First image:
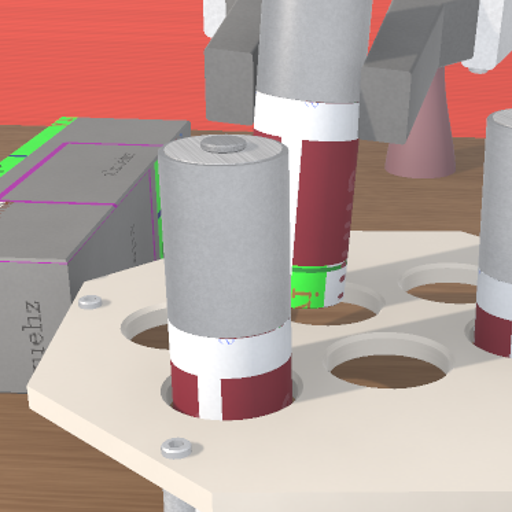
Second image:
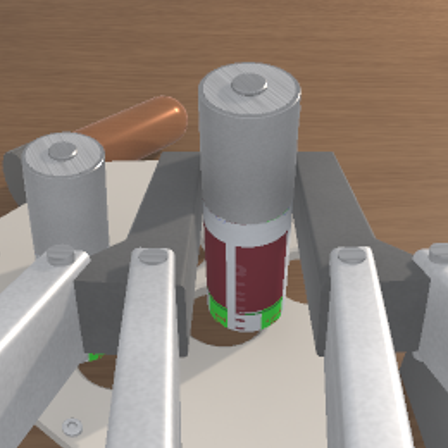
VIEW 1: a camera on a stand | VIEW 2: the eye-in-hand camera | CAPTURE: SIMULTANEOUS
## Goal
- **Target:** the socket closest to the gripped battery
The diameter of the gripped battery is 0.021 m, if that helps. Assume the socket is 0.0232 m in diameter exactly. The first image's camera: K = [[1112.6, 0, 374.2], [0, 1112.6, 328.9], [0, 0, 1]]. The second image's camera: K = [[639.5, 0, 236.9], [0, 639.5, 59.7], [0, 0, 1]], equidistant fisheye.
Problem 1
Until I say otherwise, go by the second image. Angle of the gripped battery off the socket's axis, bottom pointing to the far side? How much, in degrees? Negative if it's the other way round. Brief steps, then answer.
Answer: Bottom at (246, 301)
50 mm back along its center line: (248, 162)
If it were straight, that would be at (263, 151)
The difference has a component of 12.0 px to the near side
At about 2.46 px/mm, that's 12.0 / 2.46 = 4.9 mm
Its upper end leans asin(4.9 / 50) = 6° that way, so its bottom points to the far side
So: 6
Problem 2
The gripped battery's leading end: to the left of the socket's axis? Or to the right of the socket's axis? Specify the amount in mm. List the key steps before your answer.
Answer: Bottom at (246, 301), socket at (221, 312)
Gap along the axis ≈ 2.2 mm
Pushed straight in, it lands at (245, 307)
Its miss has a component of 23.1 px right
Scale that way ≈ 3.67 px/mm
Offset = 23.1 / 3.67 = 6.3 mm
So: Right, 6.3 mm
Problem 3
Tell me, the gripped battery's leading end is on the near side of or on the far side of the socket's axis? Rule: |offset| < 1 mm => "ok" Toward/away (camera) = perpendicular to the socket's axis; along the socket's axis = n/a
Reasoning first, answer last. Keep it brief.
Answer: The second image: bottom at (246, 301), socket at (221, 312)
The first image: bottom at (293, 294), socket at (326, 302)
Let g be the gap along the axis, d the offset away from the second image's camera, and s the offset to the right in the second image
s ≈ 6.3 mm
In the second image it looks 3.4 mm out along the axis: 0.67 g + 0.74 d - 0.02 s = 3.4
In the first image it looks 1.6 mm out along the axis: 0.93 g - 0.36 d + 0.09 s = 1.6
Solving: g = 2.2 mm, d = 2.8 mm
So: Far side
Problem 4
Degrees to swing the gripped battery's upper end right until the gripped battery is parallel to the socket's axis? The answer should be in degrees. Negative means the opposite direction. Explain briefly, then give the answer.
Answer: Bottom at (246, 301)
50 mm back along its center line: (248, 162)
If it were straight, that would be at (263, 151)
The difference has a component of 14.4 px left
At about 4.46 px/mm, that's 14.4 / 4.46 = 3.2 mm
Its upper end leans asin(3.2 / 50) = 4° that way, so its bottom points right
So: 4
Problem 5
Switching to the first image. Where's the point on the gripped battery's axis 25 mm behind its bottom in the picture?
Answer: (303, 175)
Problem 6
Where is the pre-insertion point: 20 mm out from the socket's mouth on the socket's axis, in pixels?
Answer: (326, 210)
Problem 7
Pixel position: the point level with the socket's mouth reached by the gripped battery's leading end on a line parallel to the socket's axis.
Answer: (293, 303)
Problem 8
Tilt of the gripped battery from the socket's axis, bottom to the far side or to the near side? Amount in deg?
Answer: Near side, 4 degrees
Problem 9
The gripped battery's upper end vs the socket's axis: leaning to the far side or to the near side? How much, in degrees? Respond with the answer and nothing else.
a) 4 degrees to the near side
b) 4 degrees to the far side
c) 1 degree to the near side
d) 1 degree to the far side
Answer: b
